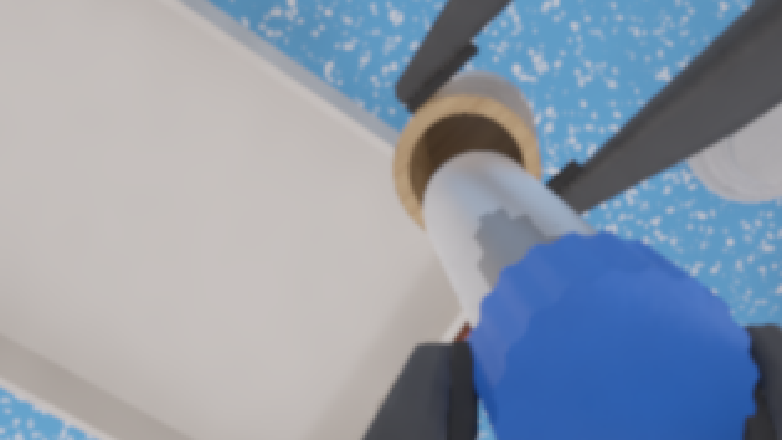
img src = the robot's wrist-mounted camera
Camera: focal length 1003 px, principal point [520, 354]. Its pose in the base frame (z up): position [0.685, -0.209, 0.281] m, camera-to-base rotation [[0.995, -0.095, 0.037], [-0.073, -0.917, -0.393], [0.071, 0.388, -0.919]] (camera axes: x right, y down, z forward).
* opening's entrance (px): [467, 172]
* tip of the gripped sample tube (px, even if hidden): [479, 208]
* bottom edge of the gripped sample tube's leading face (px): [480, 258]
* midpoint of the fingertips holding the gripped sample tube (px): [596, 348]
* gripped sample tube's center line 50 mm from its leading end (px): [554, 305]
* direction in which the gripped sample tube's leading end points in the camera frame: [-0.19, -0.33, 0.93]

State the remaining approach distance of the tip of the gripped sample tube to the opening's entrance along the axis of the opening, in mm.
Unclear when looking along the axis: about 12 to 30 mm. A side view would settle it.
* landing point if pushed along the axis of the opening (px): [482, 187]

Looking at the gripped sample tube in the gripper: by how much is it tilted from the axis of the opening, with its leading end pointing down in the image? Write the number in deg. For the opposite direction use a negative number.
1

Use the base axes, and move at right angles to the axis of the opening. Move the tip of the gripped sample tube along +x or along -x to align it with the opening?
-x

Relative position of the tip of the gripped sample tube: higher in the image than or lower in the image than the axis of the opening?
lower

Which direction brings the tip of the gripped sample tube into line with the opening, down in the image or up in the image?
up

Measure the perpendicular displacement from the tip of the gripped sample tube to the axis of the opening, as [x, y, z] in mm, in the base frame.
[-2.3, 2.6, -0.3]

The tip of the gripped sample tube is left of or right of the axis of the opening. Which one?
right

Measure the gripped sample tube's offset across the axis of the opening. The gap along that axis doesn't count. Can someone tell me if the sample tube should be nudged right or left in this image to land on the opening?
It should be nudged left.

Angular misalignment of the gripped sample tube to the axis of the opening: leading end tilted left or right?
left

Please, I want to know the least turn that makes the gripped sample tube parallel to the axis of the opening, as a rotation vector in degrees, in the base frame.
[0, -10, 0]
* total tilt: 10°
